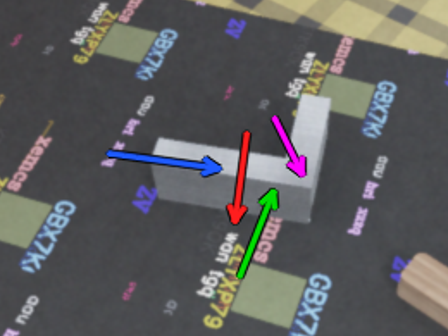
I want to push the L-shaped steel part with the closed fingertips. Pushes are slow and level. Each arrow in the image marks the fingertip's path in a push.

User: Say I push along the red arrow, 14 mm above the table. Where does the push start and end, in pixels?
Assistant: From (246, 133) to (235, 220)

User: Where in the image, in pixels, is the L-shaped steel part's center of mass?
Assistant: (261, 169)

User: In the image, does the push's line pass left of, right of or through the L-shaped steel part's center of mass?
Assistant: Left of it

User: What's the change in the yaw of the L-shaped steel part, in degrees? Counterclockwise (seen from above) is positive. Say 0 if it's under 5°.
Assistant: 34
